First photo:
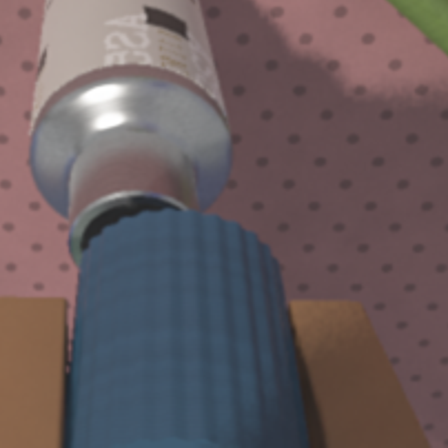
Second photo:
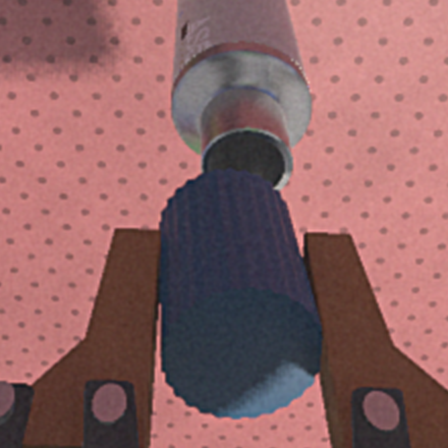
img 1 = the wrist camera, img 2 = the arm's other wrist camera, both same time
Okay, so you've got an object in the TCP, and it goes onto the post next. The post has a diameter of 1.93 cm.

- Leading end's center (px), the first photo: (178, 279)
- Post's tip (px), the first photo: (136, 245)
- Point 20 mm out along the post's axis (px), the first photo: (144, 380)
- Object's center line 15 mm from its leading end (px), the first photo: (182, 400)
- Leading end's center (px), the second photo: (224, 225)
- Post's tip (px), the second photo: (246, 167)
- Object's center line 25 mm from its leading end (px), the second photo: (242, 352)
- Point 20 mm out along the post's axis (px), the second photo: (255, 254)
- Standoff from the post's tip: 9.8 mm
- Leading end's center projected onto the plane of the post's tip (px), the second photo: (223, 185)
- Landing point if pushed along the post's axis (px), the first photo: (171, 220)

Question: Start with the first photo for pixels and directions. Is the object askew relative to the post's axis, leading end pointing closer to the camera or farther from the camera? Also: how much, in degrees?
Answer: Closer, 4.8°

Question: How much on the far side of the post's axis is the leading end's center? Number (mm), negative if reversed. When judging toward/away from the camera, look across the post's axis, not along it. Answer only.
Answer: -4.3

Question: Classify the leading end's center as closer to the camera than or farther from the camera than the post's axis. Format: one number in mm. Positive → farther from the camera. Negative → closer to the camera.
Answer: -4.3

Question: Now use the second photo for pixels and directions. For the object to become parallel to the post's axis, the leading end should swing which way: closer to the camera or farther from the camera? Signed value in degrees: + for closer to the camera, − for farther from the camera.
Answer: 4.9

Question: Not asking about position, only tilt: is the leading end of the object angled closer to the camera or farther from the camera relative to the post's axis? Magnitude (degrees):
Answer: Farther, 4.9°

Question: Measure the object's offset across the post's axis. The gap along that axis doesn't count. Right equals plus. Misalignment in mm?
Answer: -5.2 mm

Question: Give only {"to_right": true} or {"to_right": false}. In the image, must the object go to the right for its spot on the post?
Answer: {"to_right": true}
